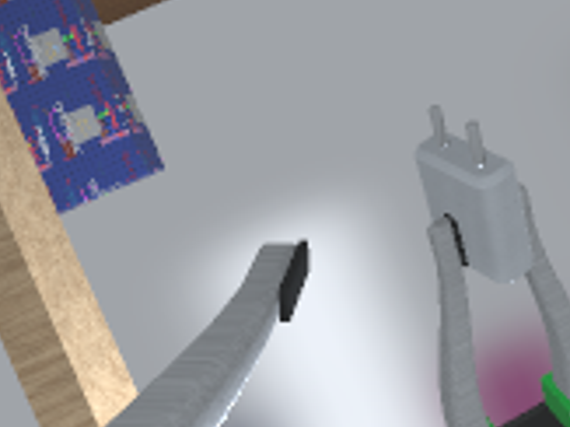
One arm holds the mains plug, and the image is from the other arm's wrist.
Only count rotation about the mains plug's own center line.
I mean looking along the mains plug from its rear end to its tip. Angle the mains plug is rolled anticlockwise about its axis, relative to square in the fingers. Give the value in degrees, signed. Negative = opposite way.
-14
